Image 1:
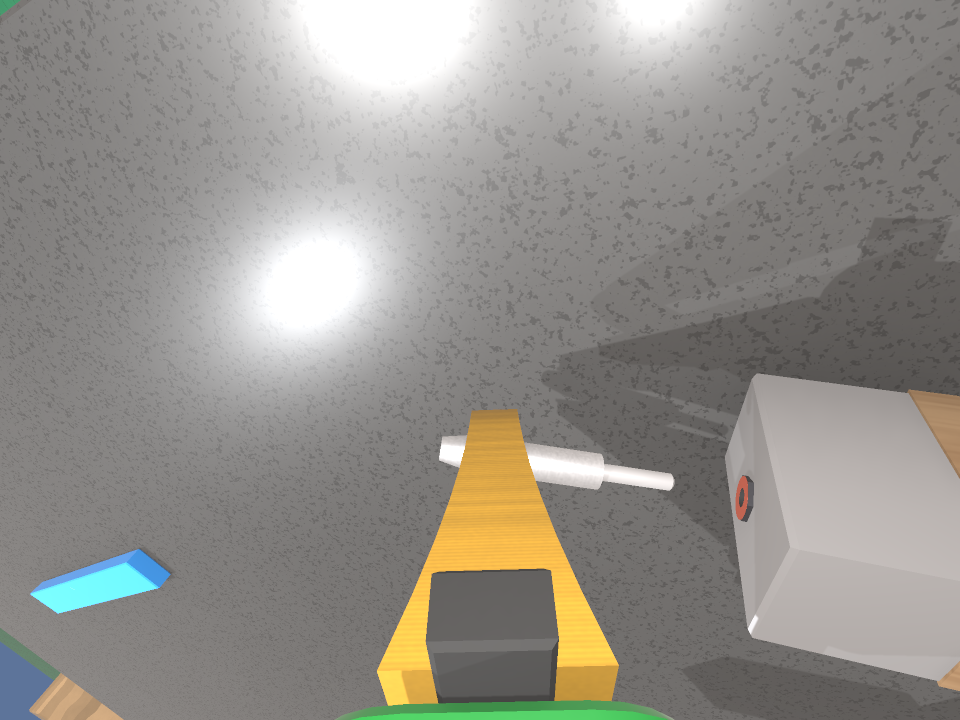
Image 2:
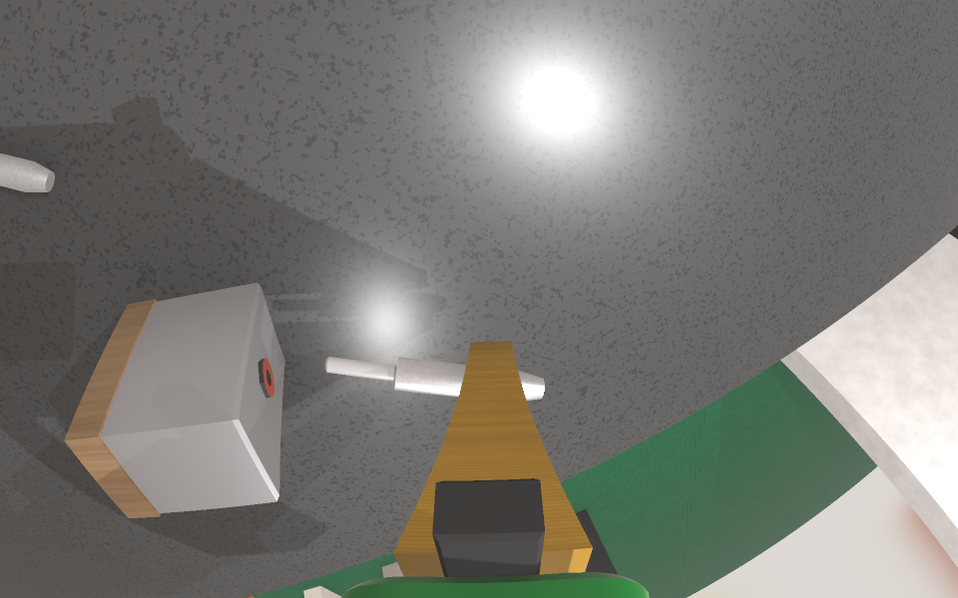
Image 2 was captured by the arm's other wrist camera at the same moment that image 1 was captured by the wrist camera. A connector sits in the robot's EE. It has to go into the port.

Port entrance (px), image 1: [741, 497]
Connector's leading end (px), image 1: [671, 482]
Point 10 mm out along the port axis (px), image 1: [695, 489]
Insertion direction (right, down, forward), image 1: [0.97, 0.14, -0.22]
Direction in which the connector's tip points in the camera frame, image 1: [0.98, 0.16, 0.08]
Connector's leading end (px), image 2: [326, 364]
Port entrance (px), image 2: [268, 377]
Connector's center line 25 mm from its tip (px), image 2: [424, 376]
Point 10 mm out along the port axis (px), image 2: [306, 371]
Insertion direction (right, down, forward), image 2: [-0.96, 0.16, -0.21]
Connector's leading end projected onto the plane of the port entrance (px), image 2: [268, 373]
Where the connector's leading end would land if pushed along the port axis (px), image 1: [740, 494]
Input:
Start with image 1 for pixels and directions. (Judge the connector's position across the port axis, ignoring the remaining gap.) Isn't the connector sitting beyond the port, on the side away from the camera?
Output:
Yes
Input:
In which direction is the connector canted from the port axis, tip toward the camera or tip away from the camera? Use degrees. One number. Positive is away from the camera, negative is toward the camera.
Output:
+17
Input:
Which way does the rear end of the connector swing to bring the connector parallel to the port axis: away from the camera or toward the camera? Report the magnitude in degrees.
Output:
17° away
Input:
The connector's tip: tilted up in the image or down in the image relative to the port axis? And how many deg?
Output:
2° up
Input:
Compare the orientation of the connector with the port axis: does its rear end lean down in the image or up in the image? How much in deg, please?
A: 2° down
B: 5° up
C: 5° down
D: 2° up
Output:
A
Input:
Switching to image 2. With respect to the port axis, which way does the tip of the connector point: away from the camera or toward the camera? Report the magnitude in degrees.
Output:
3° away
